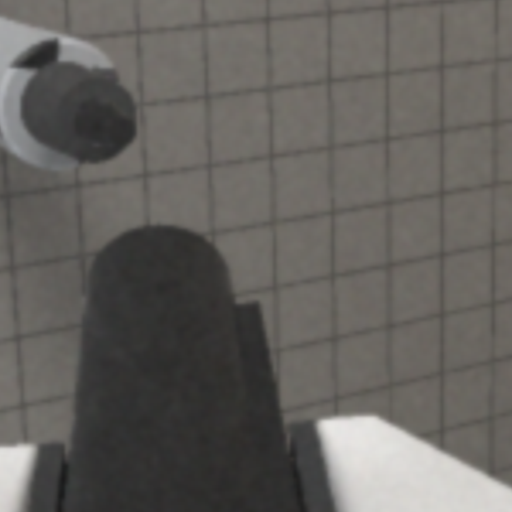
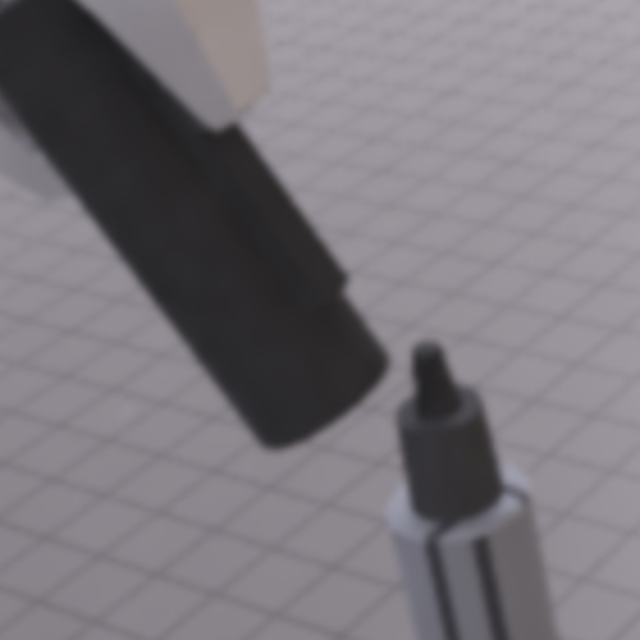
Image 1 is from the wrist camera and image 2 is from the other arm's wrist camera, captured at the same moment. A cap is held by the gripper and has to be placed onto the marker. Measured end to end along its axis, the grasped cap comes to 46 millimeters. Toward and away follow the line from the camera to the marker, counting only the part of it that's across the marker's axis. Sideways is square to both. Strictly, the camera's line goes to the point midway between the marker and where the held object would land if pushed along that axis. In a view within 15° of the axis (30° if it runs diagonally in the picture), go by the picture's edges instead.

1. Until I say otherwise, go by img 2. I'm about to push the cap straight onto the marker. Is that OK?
No. Tilt the cap's tail end 22 degrees to the right and 12 degrees toward the viewer, pivoting on its leading end. Move the cap 10 mm to the right and 12 mm away from the viewer. Then push it straight on.
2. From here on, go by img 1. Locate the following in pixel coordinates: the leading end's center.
(159, 290)
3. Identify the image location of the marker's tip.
(122, 132)
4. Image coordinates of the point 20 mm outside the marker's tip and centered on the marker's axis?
(213, 172)
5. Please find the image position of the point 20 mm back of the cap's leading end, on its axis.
(162, 402)
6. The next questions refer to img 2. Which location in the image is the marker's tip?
(425, 347)
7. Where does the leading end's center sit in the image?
(328, 403)
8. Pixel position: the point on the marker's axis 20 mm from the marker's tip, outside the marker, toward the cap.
(387, 167)
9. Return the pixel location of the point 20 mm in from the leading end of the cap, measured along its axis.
(202, 231)
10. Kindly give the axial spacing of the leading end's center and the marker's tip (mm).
3
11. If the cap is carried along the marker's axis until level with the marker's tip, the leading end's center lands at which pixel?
(334, 430)
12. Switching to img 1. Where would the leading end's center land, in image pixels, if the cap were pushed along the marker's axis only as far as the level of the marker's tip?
(147, 281)
